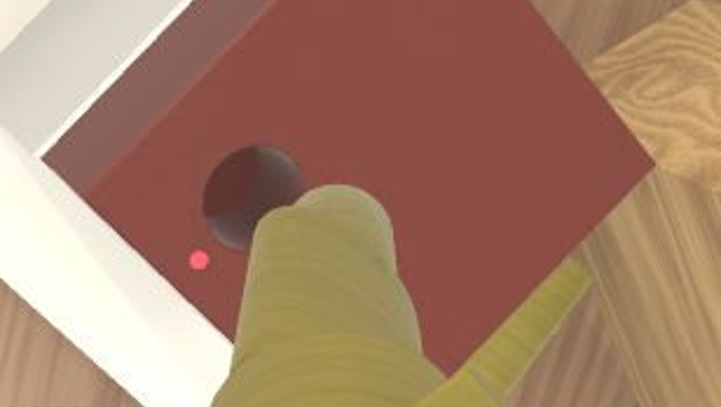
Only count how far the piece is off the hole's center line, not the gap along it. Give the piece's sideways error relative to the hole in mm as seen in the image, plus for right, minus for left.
-2.9 mm
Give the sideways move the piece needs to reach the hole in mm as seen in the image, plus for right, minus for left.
+2.9 mm
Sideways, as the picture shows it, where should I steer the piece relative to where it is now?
Further right
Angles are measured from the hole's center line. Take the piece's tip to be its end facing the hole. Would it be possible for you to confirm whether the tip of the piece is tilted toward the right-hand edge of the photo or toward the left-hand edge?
It is tilted toward the right-hand edge.
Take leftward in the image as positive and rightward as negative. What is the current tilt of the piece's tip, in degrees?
-21.8°
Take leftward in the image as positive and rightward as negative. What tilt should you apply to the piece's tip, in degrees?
21.8°
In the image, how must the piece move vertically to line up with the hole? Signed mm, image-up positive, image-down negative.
-4.6 mm
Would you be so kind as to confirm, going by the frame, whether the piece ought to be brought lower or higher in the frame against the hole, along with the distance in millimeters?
Lower, 4.6 mm
